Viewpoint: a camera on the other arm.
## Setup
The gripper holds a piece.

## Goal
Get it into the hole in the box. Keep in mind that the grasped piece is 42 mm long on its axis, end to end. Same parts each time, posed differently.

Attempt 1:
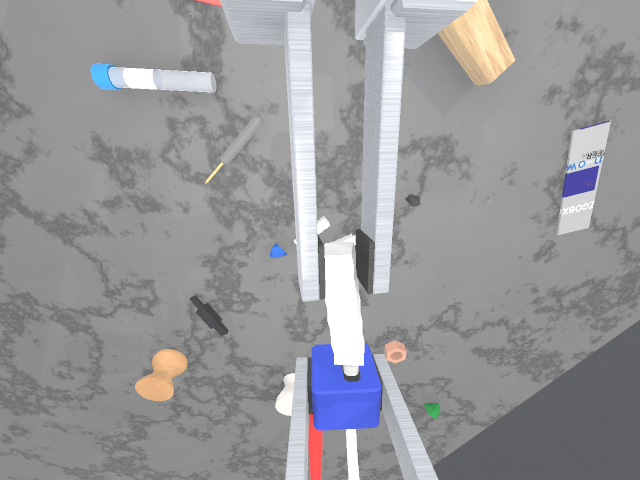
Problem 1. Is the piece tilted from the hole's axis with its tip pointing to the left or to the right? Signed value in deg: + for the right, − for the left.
5.8
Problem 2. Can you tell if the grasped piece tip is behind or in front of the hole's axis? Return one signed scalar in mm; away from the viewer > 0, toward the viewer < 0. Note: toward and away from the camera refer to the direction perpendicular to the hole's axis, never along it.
-2
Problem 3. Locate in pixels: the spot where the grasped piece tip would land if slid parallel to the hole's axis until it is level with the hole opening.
(351, 375)
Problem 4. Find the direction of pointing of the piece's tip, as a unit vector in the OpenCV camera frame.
[0.13, 0.93, 0.33]

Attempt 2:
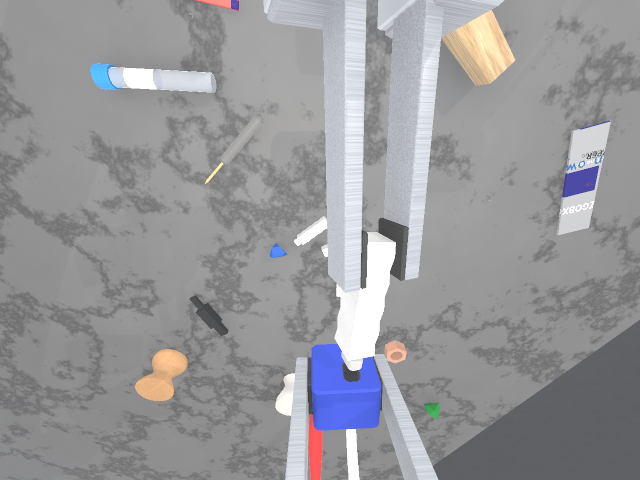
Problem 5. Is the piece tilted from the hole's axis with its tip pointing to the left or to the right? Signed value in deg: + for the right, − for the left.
-7.7
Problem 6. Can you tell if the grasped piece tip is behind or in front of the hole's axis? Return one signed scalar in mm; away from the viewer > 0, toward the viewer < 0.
-3
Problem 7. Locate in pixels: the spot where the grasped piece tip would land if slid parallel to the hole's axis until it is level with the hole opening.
(350, 378)
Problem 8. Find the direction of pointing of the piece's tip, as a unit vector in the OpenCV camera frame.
[-0.11, 0.95, 0.30]

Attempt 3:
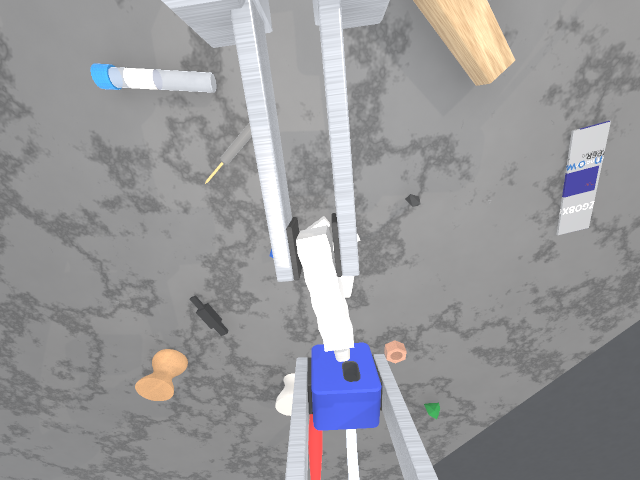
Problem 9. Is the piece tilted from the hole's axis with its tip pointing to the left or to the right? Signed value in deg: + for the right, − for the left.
11.8
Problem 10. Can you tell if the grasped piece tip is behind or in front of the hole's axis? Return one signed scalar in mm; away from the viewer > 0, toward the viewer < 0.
-1
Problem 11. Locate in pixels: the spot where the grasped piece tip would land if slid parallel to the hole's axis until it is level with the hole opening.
(343, 373)
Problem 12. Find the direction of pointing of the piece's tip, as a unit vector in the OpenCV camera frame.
[0.23, 0.93, 0.28]

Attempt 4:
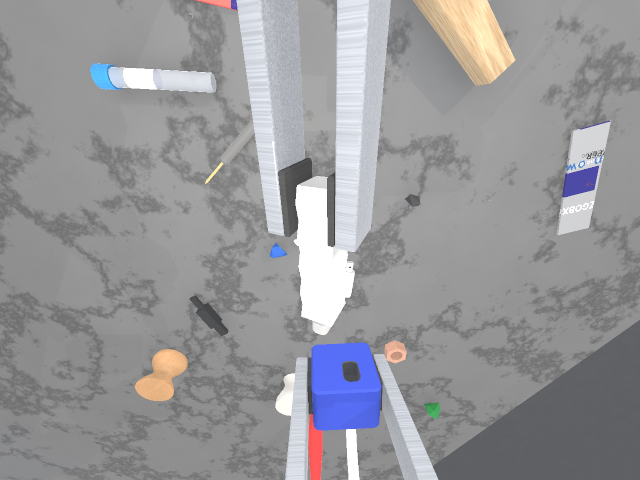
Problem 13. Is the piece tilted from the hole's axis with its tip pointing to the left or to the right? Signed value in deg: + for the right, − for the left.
-1.8
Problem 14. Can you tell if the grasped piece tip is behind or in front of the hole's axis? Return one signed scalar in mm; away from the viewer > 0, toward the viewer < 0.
-6
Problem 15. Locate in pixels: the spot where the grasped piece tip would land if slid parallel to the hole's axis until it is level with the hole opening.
(325, 385)
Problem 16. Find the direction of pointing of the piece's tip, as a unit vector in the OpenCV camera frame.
[0.01, 0.89, 0.45]

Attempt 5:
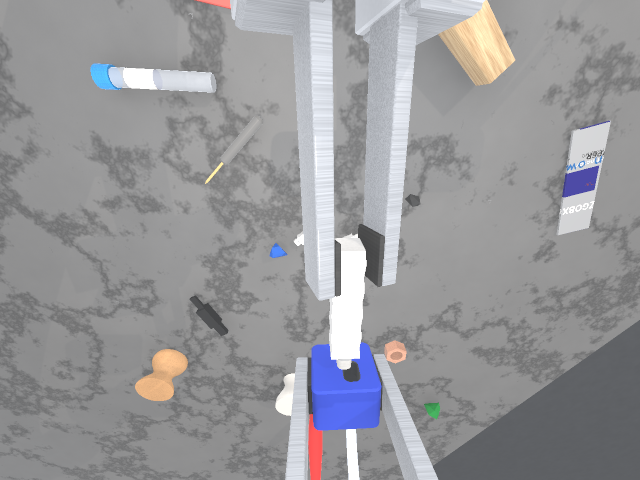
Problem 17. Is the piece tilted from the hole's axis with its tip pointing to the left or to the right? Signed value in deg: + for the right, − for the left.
-1.7
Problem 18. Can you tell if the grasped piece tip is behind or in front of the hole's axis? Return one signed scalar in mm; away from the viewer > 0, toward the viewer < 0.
0
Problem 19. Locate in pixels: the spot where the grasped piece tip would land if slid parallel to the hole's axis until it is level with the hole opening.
(343, 371)
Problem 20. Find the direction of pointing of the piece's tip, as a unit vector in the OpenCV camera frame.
[0.01, 0.93, 0.37]

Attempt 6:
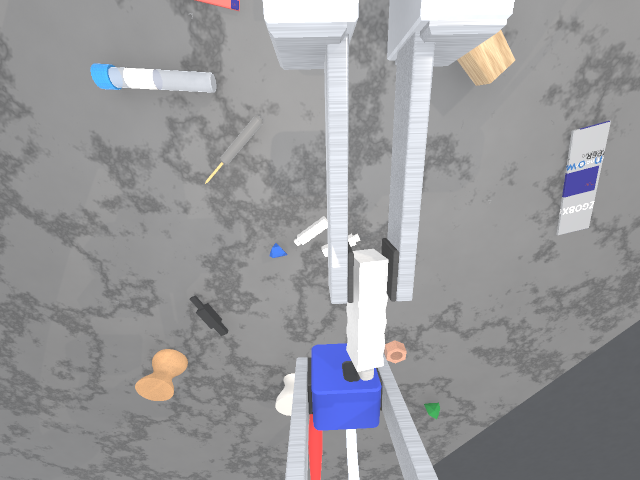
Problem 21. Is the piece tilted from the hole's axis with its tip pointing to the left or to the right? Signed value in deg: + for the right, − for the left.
0.0
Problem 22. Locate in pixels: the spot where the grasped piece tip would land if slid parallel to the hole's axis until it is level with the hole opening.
(363, 371)
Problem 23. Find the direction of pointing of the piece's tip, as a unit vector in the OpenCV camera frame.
[0.03, 0.95, 0.30]

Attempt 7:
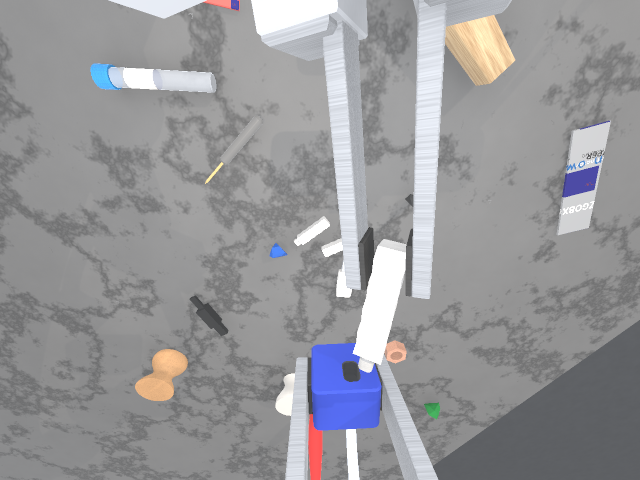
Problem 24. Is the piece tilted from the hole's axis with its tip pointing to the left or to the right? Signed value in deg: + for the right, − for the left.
-9.7
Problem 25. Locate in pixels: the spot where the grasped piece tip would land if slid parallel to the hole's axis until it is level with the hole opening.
(366, 371)
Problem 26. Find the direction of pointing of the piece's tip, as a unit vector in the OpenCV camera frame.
[-0.15, 0.95, 0.28]
